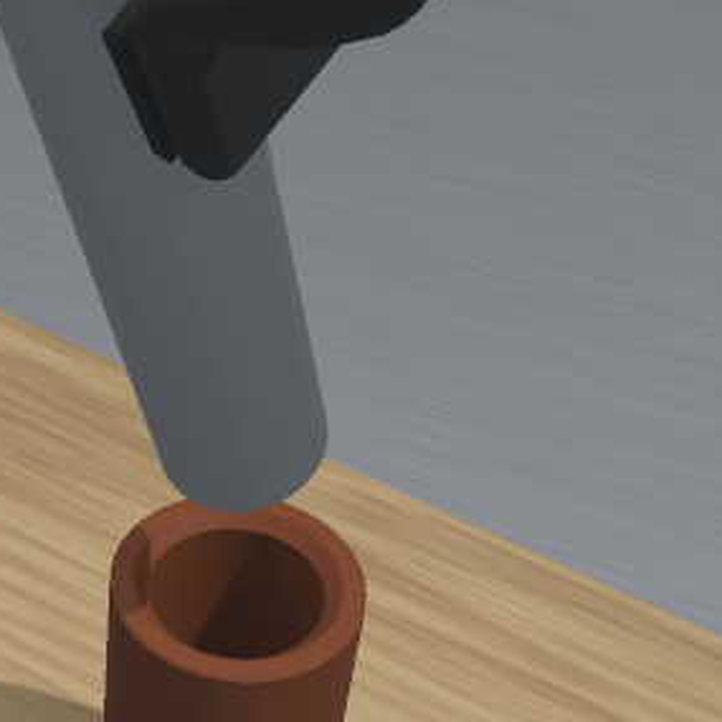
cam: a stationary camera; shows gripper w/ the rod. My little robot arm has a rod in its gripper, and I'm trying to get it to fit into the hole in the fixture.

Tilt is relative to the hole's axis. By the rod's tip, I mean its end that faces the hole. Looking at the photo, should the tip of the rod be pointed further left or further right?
It should be pointed further left.
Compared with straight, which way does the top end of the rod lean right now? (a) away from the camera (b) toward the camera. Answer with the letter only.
b
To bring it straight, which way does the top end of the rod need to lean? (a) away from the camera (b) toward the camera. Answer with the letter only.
a
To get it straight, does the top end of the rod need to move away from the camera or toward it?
Away
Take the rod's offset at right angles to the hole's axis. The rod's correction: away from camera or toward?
Away from the camera.
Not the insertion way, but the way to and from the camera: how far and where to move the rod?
2 mm farther from the camera
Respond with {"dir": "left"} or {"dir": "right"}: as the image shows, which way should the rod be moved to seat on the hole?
{"dir": "right"}
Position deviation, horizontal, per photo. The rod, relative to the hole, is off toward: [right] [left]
Left
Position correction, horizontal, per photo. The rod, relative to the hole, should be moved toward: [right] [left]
Right
